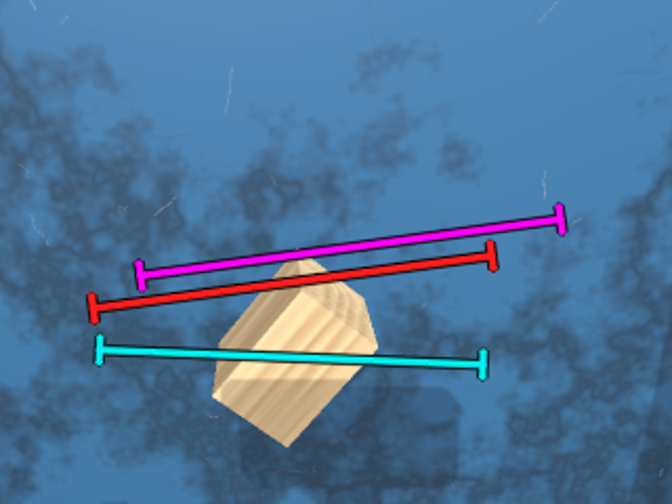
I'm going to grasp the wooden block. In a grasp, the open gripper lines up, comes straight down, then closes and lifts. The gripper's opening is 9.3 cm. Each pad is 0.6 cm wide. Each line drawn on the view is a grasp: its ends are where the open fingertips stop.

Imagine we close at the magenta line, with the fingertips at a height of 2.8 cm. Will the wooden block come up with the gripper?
No
